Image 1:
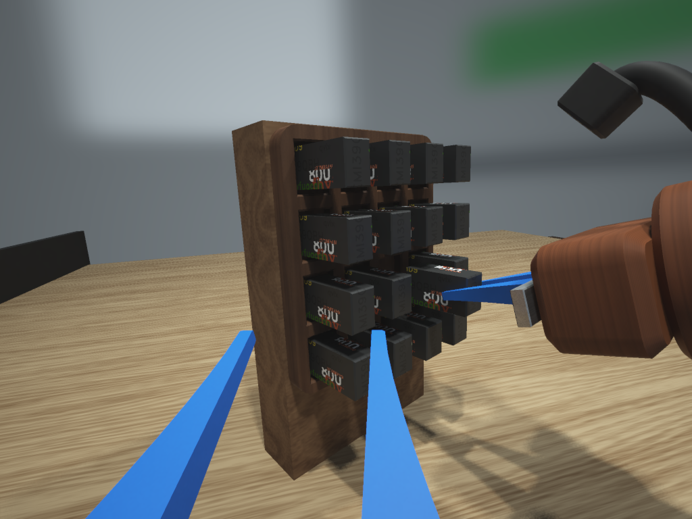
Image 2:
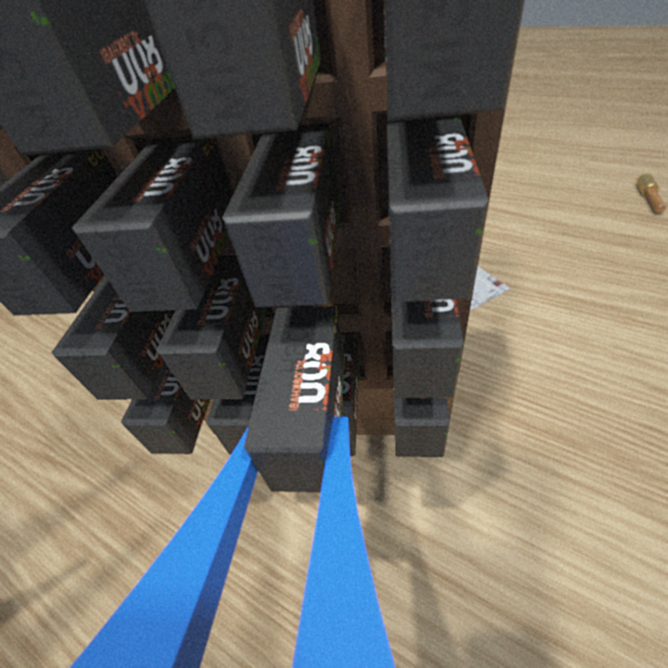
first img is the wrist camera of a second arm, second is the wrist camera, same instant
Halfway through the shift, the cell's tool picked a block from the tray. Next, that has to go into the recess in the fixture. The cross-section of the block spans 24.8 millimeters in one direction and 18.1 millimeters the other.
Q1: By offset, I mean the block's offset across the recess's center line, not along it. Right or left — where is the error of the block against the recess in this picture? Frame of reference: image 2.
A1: Left
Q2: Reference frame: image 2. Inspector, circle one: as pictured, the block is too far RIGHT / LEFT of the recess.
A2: Left
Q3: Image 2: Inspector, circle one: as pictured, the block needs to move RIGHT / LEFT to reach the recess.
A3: Right
